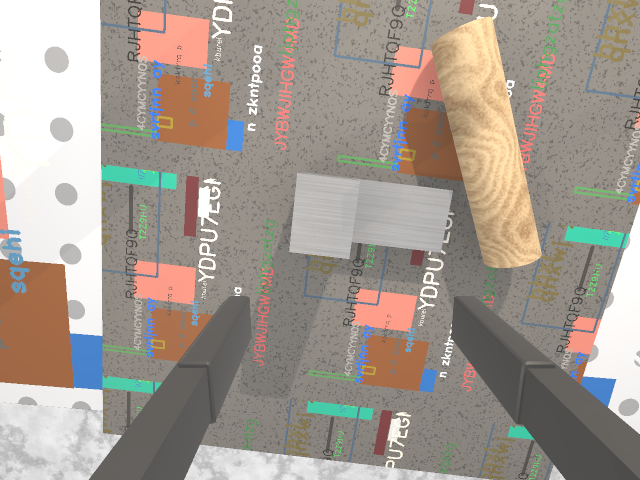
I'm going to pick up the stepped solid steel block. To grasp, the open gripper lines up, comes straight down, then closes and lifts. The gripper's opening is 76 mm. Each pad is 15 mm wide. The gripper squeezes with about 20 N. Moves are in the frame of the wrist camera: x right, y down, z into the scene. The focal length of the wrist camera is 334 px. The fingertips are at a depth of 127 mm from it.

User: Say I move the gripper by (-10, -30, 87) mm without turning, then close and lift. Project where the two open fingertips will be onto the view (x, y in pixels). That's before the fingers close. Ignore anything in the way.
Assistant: (263, 239) and (382, 238)

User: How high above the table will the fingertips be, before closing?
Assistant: 24 mm

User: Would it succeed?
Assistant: Yes.
